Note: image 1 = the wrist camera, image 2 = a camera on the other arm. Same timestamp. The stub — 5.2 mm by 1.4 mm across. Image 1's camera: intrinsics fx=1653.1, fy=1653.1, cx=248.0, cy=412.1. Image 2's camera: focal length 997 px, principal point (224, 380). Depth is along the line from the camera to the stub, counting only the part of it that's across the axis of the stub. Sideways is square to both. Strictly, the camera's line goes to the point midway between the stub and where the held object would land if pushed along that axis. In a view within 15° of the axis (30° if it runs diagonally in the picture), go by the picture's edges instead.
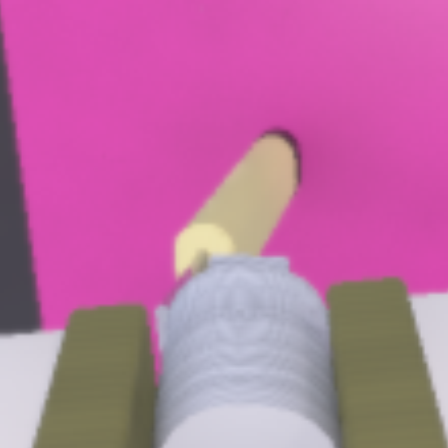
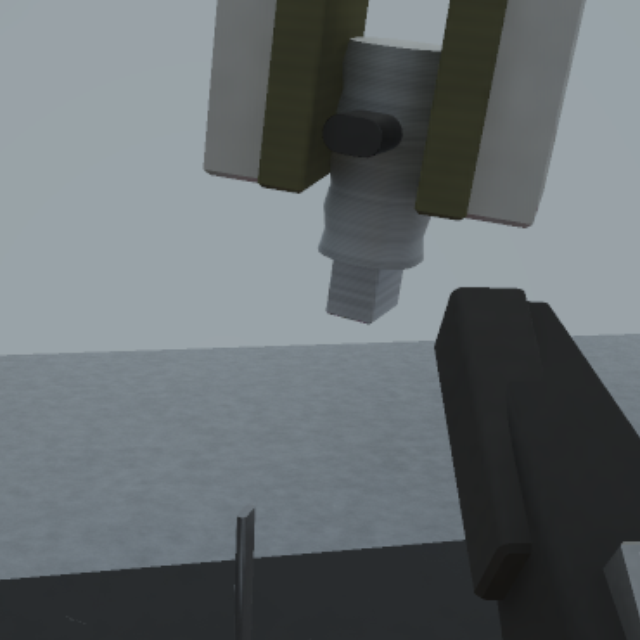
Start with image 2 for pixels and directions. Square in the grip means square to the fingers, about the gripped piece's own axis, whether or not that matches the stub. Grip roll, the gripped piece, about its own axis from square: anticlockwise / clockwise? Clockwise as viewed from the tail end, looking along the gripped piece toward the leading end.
clockwise

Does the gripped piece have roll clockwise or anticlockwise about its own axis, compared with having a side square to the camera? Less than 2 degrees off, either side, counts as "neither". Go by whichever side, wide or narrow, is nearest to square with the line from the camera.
clockwise

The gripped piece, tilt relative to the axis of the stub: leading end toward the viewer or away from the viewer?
away

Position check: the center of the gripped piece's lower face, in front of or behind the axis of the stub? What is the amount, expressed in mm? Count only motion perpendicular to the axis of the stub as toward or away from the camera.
4.7 mm behind

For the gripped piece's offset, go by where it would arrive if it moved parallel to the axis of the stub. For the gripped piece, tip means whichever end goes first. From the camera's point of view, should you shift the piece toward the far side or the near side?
The near side

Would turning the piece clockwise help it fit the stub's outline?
No.

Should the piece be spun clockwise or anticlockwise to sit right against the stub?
anticlockwise

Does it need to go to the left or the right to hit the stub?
left

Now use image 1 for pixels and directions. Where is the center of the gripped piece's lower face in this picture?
(246, 312)

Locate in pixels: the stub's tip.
(164, 330)

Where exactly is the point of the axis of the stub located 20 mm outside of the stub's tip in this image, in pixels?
(127, 384)

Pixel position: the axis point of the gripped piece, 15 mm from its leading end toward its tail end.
(247, 379)

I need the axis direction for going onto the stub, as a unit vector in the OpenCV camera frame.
[0.12, -0.30, 0.95]

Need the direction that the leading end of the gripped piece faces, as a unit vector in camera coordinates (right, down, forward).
[0.00, -0.40, 0.92]

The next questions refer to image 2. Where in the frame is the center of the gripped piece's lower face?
(362, 309)

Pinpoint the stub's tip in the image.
(246, 510)

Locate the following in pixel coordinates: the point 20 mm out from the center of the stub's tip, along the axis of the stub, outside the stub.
(250, 373)

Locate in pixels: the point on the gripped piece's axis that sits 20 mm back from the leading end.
(384, 163)

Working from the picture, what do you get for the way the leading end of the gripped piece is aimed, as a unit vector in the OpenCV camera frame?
[-0.09, 0.91, 0.40]

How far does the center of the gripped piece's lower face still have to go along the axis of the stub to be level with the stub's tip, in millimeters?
28.5 mm

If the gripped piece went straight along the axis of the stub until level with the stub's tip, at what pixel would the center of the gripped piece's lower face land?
(350, 504)

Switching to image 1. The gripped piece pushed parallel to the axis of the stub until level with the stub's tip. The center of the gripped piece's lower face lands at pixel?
(281, 244)

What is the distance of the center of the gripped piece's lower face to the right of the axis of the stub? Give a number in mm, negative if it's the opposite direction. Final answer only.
5.8
